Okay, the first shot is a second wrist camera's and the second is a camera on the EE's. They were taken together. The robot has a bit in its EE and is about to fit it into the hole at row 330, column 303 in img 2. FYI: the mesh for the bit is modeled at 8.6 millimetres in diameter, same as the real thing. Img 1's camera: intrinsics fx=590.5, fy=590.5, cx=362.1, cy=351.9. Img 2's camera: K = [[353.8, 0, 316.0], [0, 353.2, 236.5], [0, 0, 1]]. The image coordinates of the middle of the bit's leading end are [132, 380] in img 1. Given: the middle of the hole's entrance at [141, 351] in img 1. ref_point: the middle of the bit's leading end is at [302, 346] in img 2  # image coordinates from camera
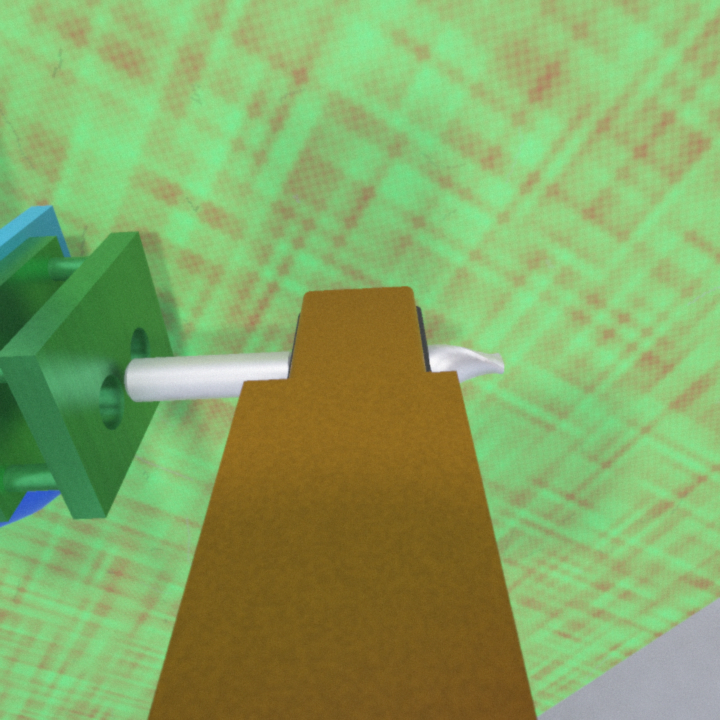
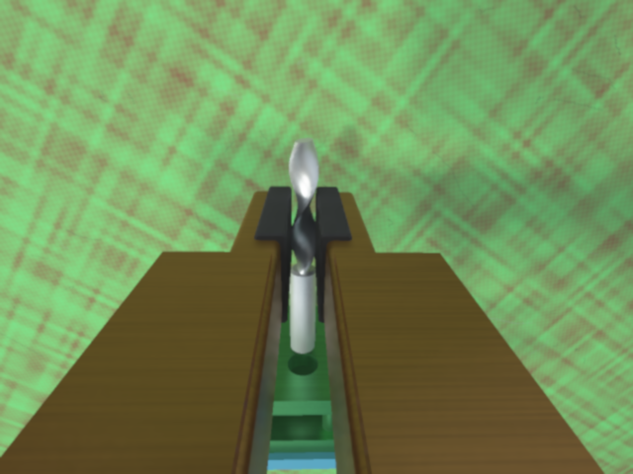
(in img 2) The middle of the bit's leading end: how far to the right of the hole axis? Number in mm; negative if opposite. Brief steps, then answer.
Leading end at [302, 346], hole at [303, 330]
Gap along the axis ≈ 1.6 mm
Pushed straight in, it lands at [302, 349]
Its miss has a component of 0.3 px to the left
Scale that way ≈ 2.68 px/mm
Offset = 0.3 / 2.68 = 0.1 mm
So: -0.1

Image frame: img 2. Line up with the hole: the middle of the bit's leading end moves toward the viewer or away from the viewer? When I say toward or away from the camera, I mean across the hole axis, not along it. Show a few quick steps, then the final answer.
Img 2: leading end at [302, 346], hole at [303, 330]
Img 1: leading end at [132, 380], hole at [141, 351]
Let g be the gap along the axis, d the offset away from img 2's camera, and s the offset to the right in img 2
s ≈ -0.1 mm
In img 2 it looks -5.6 mm out along the axis: 0.77 g + 0.64 d = -5.6
In img 1 it looks 5.6 mm across the axis (down is positive): -0.53 d + 0.85 s = 5.6
Solving: g = 1.6 mm, d = -10.7 mm
So: Away

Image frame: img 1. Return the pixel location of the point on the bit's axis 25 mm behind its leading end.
[257, 374]

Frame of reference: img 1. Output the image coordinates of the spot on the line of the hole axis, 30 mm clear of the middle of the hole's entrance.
[280, 345]

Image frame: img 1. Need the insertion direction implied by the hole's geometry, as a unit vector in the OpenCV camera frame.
[-1.00, 0.05, 0.03]

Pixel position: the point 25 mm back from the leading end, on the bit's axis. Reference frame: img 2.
[303, 287]

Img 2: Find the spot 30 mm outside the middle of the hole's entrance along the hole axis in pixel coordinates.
[303, 262]

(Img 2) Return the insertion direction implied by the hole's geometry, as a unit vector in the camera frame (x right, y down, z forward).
[-0.02, 0.91, 0.42]

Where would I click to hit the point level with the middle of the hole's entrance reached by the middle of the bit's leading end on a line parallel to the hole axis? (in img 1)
[124, 380]
